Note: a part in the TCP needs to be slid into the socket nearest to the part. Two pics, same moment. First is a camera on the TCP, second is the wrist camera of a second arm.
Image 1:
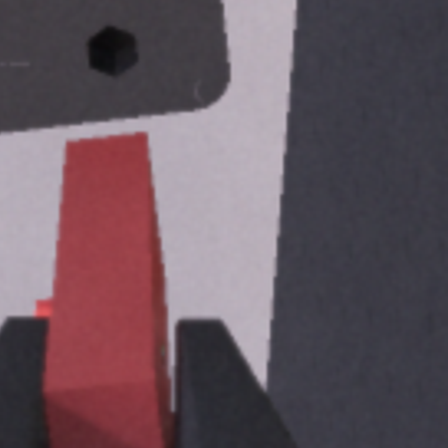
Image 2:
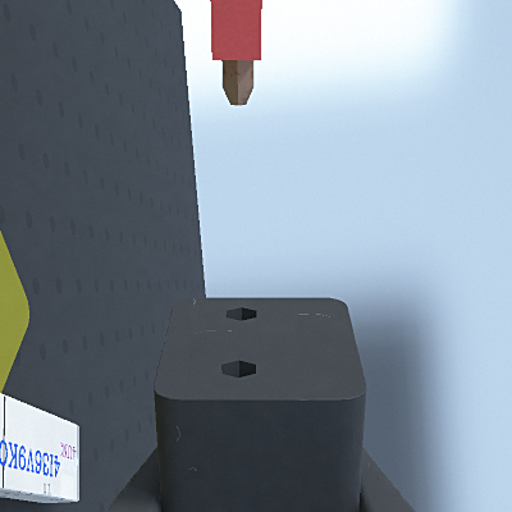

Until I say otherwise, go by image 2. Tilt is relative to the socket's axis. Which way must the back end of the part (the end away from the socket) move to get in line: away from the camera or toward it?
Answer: Away from the camera
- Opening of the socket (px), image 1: (112, 51)
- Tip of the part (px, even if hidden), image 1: (116, 183)
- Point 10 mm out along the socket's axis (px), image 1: (112, 79)
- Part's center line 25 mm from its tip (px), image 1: (115, 266)
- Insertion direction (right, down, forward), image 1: [-0.01, -0.39, 0.92]
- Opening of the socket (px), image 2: (241, 314)
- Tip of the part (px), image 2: (238, 103)
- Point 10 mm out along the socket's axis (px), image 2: (240, 267)
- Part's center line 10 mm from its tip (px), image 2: (237, 45)
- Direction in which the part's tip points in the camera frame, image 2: [0.00, 0.85, 0.53]
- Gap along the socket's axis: 41.4 mm
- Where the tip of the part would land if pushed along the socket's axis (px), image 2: (240, 313)
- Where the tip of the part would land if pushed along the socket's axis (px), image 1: (113, 52)
